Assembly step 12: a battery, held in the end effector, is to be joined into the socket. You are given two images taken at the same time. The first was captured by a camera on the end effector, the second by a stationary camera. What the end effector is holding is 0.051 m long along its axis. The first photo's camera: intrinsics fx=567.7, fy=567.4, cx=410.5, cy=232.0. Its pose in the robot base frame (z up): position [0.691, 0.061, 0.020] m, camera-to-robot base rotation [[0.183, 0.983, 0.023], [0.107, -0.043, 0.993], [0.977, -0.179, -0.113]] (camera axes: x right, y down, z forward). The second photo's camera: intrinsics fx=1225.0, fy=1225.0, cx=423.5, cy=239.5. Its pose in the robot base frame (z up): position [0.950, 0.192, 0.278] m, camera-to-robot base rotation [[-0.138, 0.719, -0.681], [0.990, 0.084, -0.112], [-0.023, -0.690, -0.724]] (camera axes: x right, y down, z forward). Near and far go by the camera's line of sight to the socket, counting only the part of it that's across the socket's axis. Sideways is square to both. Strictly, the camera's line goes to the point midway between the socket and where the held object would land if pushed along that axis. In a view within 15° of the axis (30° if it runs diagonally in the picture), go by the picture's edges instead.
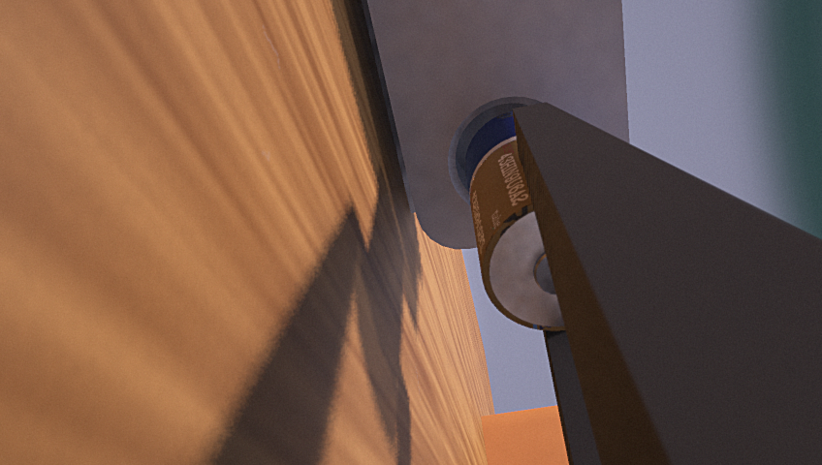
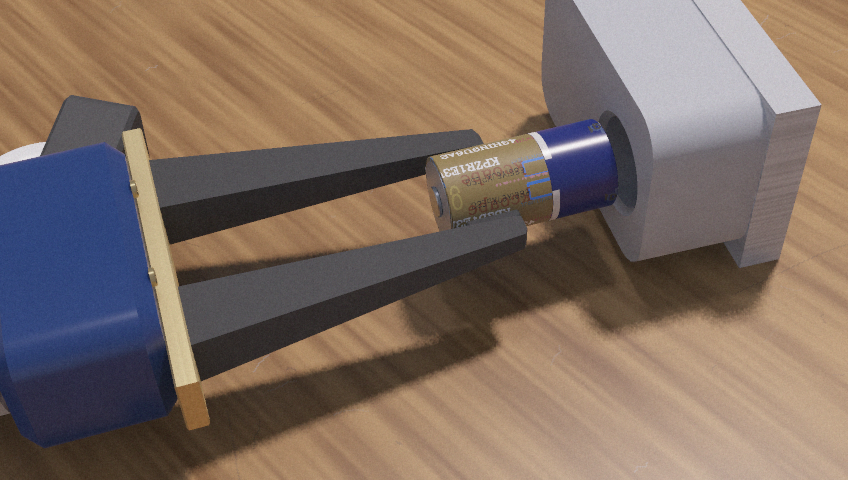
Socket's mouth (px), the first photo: [510, 159]
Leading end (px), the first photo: [518, 162]
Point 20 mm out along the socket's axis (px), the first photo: [523, 188]
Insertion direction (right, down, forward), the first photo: [0.03, -0.43, 0.90]
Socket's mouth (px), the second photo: [616, 163]
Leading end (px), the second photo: [601, 162]
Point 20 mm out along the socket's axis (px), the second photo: [551, 177]
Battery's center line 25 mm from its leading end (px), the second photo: [520, 181]
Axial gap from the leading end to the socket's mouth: 4.7 mm
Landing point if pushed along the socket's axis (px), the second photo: [615, 158]
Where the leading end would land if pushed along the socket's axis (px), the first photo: [515, 156]
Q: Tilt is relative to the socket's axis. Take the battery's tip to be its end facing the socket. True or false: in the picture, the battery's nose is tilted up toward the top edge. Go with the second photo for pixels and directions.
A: True
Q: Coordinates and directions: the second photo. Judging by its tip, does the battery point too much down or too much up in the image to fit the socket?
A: up
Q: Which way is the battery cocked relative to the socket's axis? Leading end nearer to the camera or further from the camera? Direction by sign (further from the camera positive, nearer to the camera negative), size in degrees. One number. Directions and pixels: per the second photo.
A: +1
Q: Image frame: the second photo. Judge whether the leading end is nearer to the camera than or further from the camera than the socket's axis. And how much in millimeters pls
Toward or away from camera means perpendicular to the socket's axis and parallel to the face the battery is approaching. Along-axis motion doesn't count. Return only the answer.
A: 0.5 mm nearer
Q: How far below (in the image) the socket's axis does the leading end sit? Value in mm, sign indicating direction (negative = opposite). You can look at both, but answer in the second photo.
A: -1.3
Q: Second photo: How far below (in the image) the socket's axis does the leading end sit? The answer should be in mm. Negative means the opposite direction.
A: -1.3
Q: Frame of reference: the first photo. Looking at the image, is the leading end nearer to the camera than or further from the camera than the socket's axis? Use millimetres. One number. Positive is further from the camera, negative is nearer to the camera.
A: -0.3
